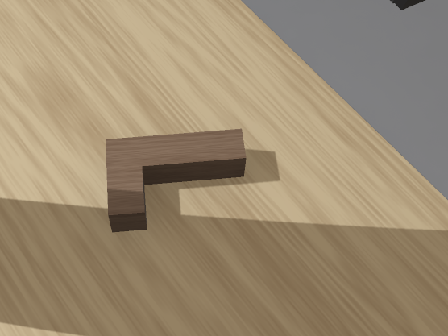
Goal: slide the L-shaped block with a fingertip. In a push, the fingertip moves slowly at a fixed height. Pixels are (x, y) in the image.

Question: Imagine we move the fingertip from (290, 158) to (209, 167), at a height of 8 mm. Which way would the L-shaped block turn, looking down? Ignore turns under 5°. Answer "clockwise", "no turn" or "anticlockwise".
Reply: no turn
